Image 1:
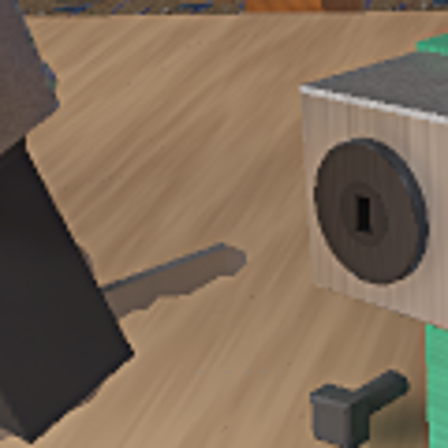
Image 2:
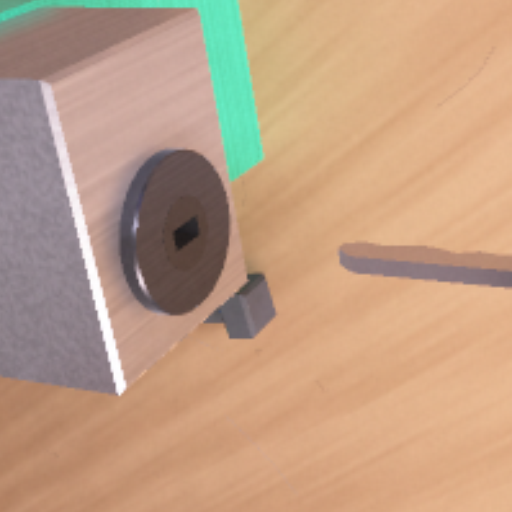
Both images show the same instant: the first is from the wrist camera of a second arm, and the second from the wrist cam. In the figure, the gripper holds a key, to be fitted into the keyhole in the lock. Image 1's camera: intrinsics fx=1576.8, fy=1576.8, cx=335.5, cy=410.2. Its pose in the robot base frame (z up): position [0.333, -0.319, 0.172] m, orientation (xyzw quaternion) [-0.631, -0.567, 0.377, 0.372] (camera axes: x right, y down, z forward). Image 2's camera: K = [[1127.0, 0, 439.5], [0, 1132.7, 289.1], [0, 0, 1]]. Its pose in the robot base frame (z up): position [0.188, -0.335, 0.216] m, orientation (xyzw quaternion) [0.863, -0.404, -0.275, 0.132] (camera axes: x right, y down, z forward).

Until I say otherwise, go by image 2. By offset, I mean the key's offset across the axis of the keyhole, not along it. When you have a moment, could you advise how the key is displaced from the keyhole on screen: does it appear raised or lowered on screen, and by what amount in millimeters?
Lowered, 1.0 mm

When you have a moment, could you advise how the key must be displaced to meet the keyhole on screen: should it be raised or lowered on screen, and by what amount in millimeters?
Raised, 1.0 mm

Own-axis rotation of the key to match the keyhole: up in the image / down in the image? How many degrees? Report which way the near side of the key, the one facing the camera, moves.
Can't tell exactly from this view: probably between 15° up and 13° down. I'd look again from closer, or from another side.

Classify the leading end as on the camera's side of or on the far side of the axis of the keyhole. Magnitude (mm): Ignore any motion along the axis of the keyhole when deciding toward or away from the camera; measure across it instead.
Far side, 0.4 mm
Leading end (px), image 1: (241, 256)
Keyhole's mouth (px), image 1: (363, 214)
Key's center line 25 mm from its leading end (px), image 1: (121, 301)
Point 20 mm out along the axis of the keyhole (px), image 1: (279, 245)
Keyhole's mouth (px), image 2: (186, 233)
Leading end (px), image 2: (341, 254)
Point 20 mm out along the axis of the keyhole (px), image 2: (297, 243)
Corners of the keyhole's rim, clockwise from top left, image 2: (172, 232), (195, 214), (199, 234), (176, 252)
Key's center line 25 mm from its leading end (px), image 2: (499, 268)
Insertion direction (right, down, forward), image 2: [-0.93, -0.10, 0.36]
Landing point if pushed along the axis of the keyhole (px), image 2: (187, 239)
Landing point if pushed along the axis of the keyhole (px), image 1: (359, 212)
